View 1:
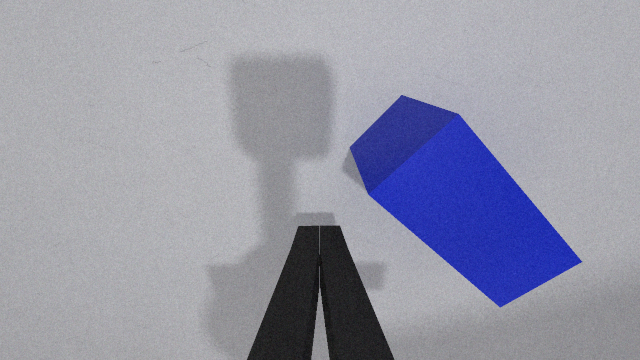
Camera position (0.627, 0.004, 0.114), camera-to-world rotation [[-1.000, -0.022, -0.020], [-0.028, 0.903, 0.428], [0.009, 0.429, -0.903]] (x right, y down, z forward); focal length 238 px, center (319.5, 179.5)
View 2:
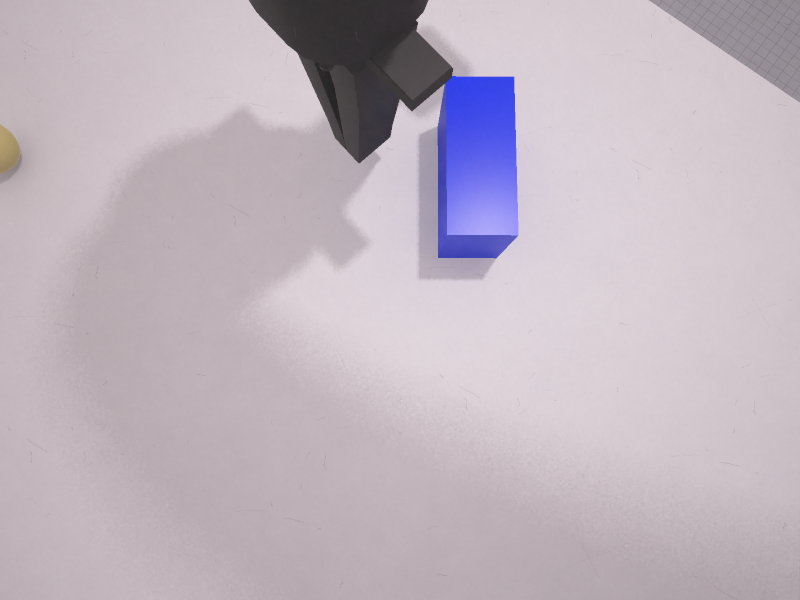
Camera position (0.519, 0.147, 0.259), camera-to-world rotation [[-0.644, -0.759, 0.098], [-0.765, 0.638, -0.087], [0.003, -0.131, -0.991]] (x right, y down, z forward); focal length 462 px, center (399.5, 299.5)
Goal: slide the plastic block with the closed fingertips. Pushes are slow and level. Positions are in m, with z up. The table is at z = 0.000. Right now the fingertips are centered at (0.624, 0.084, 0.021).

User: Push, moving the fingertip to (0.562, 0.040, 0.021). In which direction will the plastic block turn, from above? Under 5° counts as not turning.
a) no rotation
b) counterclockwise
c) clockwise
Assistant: c

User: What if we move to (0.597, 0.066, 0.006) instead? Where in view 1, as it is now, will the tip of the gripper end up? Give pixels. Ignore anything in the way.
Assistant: (372, 199)
